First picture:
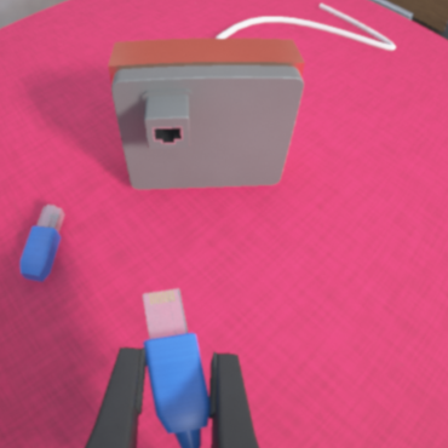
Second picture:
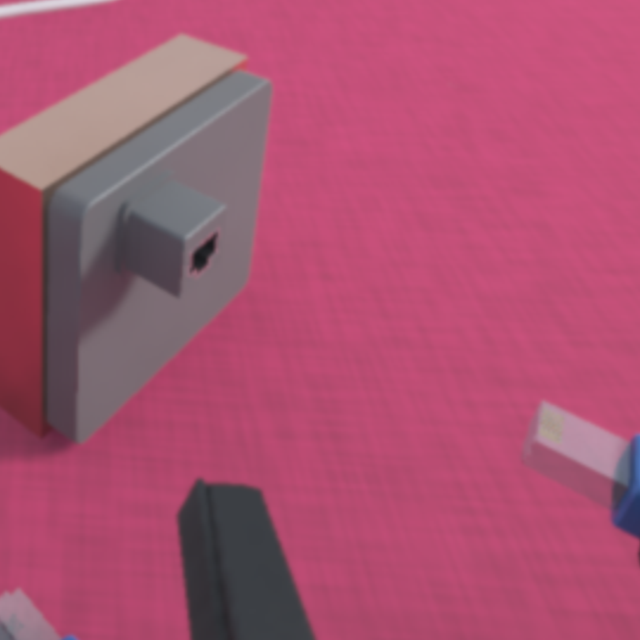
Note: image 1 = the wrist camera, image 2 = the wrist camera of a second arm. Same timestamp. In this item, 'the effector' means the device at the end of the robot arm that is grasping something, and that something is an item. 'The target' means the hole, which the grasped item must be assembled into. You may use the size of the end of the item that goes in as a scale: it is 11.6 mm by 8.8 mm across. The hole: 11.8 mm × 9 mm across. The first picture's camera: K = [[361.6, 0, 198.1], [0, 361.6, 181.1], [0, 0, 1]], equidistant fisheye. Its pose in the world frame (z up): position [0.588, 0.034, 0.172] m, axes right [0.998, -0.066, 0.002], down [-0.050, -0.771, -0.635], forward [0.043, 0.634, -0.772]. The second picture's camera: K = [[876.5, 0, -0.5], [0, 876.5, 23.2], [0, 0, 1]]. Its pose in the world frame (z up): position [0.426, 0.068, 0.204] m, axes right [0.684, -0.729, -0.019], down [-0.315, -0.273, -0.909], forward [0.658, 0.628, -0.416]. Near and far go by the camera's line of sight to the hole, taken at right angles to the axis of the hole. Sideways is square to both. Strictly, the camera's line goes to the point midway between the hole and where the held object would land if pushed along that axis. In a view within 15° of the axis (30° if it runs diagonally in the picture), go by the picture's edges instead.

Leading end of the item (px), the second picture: (531, 431)
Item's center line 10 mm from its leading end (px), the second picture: (592, 461)
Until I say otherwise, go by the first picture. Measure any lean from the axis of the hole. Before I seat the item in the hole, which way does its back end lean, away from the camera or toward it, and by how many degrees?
Away from the camera, by 6 degrees.
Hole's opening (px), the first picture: (167, 133)
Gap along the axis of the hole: 73 mm
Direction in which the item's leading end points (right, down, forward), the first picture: [-0.20, -0.82, 0.53]
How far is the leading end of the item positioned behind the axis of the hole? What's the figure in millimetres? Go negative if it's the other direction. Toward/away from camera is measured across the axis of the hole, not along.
1
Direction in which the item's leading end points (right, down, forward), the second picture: [-0.81, -0.33, 0.49]
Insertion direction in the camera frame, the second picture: [-0.71, -0.28, 0.64]
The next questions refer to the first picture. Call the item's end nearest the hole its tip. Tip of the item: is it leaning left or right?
Left.
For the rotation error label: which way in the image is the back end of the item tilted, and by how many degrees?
Right, 9°
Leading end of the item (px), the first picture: (161, 293)
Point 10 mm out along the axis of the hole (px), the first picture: (167, 150)
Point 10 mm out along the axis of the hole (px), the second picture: (240, 271)
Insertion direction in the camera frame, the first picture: [-0.04, -0.77, 0.63]
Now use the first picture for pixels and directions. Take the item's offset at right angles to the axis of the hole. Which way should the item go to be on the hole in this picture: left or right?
right
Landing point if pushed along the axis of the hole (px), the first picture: (164, 134)
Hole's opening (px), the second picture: (203, 252)
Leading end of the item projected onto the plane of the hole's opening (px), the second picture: (199, 257)
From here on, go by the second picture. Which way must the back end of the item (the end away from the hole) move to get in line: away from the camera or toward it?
Toward it
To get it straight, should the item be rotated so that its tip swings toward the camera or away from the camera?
Away from the camera
